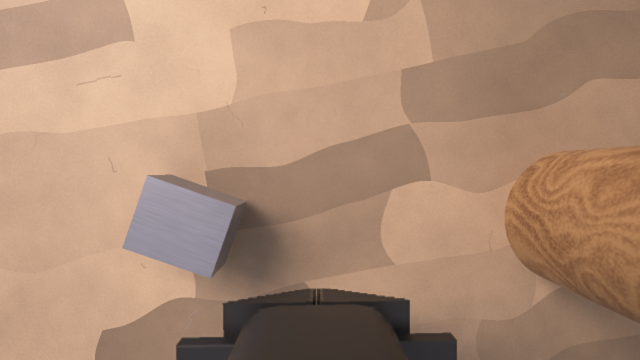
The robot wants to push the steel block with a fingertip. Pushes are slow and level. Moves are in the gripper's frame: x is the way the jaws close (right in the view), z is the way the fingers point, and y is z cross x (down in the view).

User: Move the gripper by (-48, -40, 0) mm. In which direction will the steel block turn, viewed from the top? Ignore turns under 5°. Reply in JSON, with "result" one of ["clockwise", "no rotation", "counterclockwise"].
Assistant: {"result": "counterclockwise"}

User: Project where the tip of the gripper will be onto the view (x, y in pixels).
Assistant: (209, 211)

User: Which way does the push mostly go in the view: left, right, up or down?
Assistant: left

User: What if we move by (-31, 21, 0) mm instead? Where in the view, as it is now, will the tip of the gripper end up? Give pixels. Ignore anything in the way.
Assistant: (249, 345)

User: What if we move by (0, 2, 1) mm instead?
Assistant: (316, 301)

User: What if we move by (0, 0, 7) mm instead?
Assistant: (316, 293)
